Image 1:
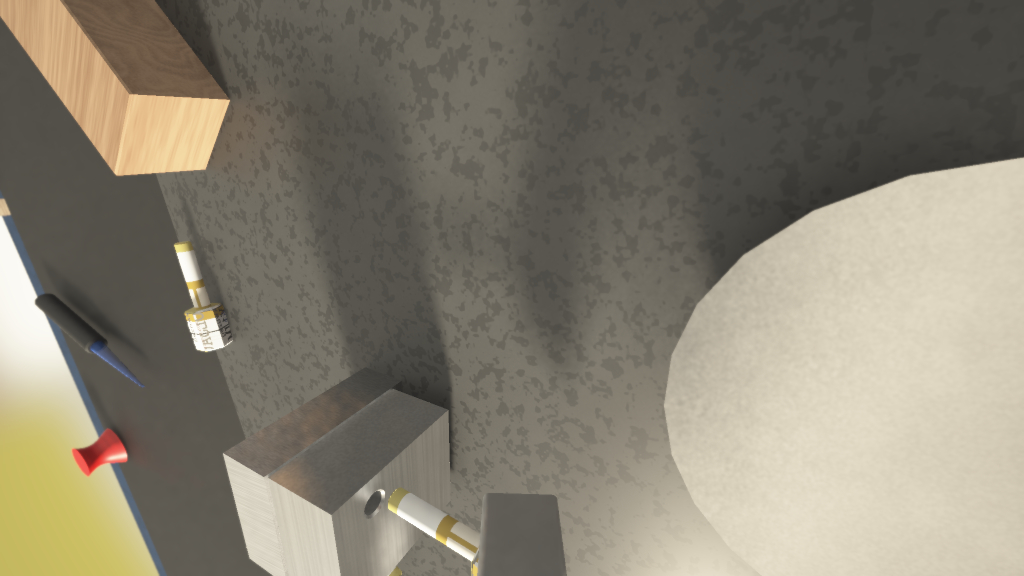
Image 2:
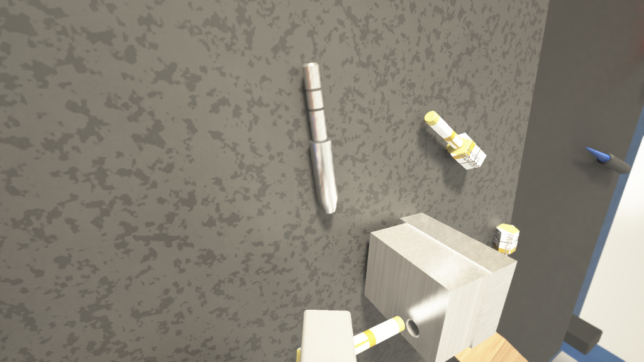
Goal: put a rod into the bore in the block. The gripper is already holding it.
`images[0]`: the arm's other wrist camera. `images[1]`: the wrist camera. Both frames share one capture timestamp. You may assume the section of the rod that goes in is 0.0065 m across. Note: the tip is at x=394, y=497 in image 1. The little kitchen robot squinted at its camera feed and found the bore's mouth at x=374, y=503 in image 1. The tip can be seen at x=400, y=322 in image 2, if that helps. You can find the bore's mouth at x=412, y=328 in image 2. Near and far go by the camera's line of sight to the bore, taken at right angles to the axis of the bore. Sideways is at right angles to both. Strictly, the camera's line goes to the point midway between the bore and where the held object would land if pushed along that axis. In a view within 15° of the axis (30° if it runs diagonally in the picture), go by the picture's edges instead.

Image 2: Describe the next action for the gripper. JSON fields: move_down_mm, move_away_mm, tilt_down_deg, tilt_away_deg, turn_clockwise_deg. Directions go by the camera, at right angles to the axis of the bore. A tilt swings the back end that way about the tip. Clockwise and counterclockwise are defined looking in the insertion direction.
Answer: {"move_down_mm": 4.1, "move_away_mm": -2.3, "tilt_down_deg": 0, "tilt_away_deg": 3, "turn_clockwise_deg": 0}
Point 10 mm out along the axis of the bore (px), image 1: x=401, y=518
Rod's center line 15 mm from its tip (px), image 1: x=434, y=522
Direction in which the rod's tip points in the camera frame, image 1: [-0.86, -0.24, 0.44]
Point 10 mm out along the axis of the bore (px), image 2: x=396, y=336
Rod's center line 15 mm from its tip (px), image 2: x=376, y=334
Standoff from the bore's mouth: 3 mm
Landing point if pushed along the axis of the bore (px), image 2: x=405, y=320
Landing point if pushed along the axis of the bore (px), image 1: x=386, y=493
